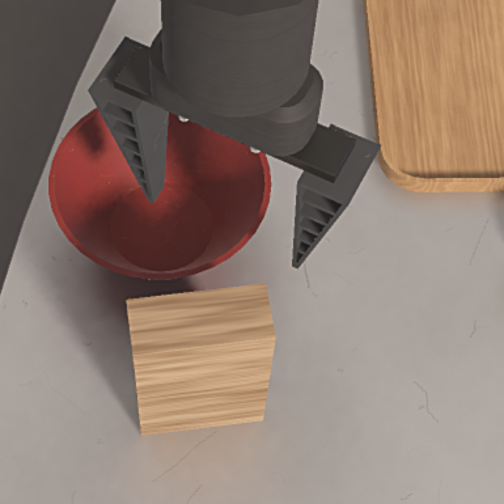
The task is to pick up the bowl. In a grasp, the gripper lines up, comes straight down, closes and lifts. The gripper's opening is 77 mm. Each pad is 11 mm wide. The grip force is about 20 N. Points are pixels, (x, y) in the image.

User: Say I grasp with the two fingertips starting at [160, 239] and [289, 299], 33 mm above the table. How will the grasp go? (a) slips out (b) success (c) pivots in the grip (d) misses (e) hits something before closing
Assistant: c
